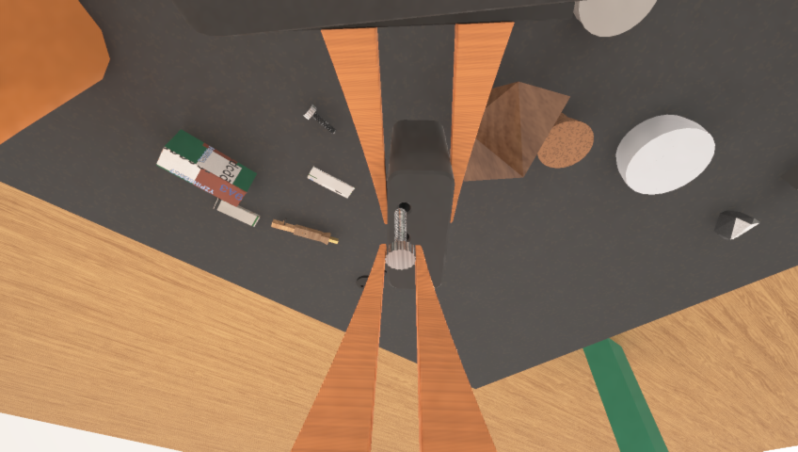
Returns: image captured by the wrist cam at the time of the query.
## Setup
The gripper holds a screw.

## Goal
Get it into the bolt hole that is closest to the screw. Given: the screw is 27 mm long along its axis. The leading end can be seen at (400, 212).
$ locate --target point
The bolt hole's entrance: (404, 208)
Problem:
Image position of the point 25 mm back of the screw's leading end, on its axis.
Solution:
(400, 255)
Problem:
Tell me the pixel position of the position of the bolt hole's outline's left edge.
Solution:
(398, 208)
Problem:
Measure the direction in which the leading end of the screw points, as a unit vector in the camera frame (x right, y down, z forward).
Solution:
[0.00, -0.70, 0.71]
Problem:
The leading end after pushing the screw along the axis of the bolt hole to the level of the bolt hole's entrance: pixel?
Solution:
(400, 198)
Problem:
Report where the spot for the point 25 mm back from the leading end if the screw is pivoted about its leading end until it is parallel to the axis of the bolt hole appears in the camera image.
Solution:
(399, 249)
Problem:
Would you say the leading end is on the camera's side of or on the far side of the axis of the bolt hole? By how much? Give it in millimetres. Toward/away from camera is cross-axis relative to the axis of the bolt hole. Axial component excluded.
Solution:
camera's side, 5.4 mm
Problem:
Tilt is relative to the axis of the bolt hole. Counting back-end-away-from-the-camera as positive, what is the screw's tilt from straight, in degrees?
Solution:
8 degrees
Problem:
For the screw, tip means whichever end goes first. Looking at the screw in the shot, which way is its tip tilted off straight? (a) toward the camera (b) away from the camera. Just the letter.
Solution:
a
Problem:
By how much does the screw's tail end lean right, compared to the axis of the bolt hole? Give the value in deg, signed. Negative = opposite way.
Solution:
1
